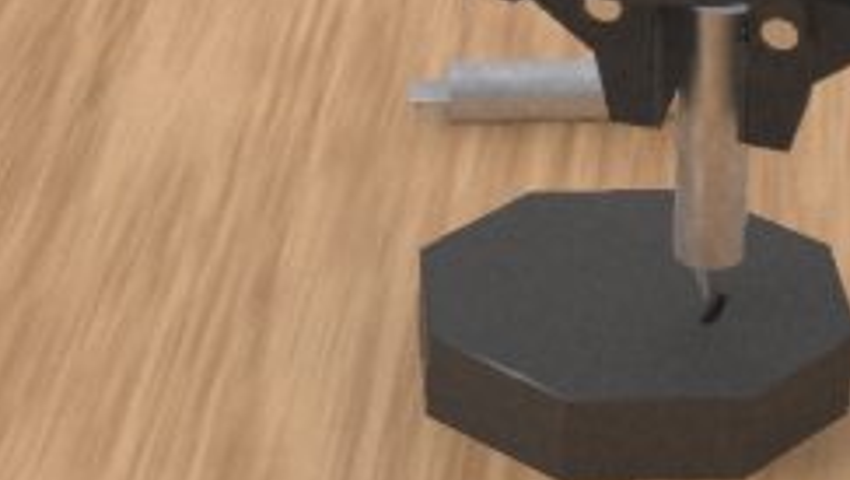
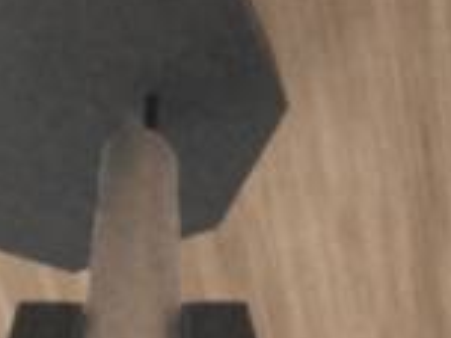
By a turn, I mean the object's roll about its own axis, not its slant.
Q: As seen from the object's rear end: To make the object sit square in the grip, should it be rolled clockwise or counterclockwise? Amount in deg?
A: 27° clockwise
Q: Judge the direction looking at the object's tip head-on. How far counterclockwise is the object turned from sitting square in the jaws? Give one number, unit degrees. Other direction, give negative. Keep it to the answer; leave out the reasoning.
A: -27
